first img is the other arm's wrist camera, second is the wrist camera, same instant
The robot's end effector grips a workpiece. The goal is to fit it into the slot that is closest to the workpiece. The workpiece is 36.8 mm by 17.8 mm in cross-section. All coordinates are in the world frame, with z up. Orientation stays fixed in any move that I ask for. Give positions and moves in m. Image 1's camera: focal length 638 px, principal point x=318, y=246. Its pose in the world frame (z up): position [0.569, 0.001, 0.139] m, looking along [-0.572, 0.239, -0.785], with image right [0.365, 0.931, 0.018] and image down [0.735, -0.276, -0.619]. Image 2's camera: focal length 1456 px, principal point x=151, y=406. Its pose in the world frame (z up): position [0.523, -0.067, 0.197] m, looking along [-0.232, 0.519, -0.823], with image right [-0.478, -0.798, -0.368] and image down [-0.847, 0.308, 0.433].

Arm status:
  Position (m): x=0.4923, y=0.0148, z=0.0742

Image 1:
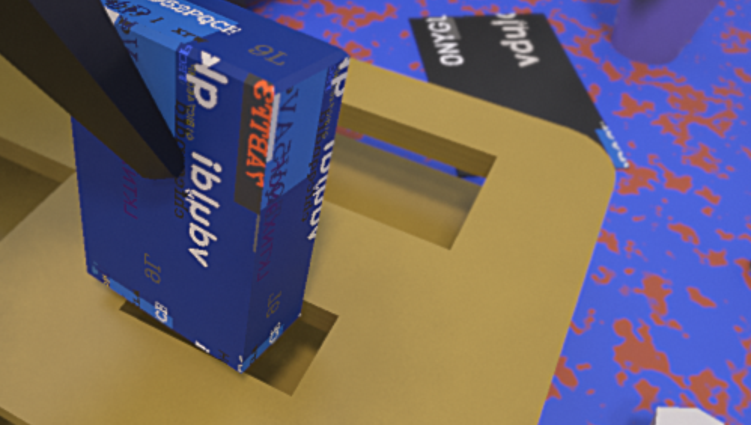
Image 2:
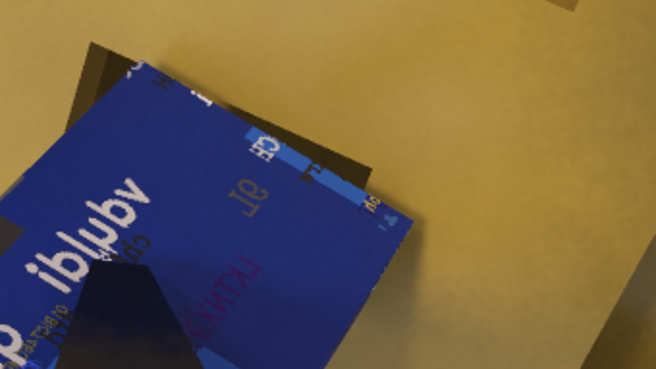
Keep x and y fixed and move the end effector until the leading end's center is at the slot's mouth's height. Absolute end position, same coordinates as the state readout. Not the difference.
x=0.4923, y=0.0148, z=0.0721
